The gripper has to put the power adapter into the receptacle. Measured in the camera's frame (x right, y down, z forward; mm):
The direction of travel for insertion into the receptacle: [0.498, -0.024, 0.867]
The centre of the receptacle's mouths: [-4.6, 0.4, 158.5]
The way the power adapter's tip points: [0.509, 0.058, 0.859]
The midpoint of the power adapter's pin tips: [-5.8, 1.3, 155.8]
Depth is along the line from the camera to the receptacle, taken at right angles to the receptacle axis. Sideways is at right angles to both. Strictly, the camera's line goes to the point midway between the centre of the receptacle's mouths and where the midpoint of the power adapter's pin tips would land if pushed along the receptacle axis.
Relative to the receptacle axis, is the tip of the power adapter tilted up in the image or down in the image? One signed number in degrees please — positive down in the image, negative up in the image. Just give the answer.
5
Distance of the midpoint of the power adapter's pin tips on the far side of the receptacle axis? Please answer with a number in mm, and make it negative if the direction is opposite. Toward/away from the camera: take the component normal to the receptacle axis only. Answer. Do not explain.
-0.3
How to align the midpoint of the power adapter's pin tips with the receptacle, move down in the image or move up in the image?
up
